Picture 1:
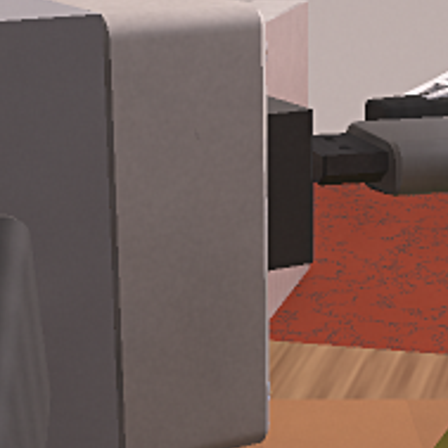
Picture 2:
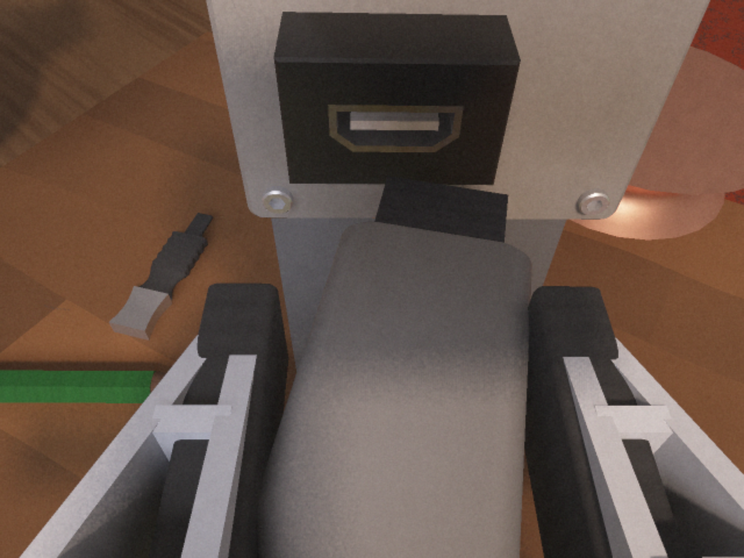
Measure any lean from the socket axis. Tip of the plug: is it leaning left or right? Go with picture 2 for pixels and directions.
Right.

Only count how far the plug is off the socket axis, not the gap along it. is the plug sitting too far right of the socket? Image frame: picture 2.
yes

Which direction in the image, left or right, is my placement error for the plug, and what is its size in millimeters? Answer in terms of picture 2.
Right, 5 mm

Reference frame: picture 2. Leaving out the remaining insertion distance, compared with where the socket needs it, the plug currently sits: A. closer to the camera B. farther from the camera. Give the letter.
B

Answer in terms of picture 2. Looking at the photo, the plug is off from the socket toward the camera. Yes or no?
No
